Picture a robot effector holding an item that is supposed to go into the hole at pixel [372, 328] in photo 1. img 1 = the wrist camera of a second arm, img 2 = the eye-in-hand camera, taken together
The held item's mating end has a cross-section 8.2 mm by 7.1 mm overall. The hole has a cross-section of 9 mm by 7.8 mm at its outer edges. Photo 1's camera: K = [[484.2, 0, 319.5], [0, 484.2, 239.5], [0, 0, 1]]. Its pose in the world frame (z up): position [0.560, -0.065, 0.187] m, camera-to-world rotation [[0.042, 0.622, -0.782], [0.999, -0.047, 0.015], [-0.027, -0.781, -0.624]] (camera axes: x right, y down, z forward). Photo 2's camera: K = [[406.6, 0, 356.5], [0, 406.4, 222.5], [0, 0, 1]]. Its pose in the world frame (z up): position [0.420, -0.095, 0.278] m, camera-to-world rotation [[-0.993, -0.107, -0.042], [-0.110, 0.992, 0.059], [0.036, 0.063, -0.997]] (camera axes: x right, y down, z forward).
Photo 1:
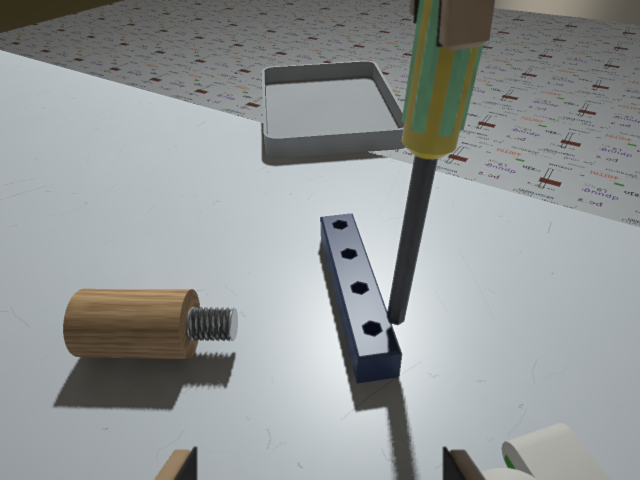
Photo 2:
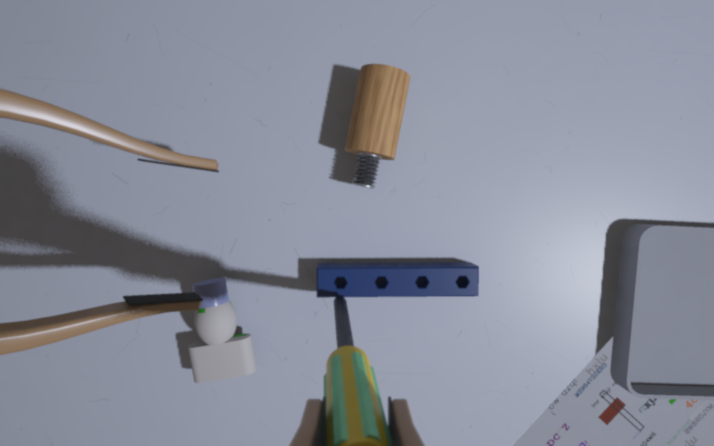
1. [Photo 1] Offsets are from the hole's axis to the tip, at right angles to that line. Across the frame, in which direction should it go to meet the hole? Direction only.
left
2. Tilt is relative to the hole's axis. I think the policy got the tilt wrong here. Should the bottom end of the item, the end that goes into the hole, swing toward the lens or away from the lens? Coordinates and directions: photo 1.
away
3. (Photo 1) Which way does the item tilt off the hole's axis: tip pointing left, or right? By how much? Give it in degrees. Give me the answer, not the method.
Left, 4 degrees
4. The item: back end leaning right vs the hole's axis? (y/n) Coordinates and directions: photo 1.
Yes
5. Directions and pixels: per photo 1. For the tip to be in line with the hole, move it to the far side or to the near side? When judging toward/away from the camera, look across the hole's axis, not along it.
Near side
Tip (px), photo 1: (395, 319)
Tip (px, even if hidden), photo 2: (339, 300)
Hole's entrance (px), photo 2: (340, 282)
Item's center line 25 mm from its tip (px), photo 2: (341, 314)
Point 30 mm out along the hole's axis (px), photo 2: (340, 294)
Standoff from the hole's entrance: 4 mm
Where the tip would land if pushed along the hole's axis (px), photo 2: (339, 298)
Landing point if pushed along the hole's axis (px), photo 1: (394, 325)
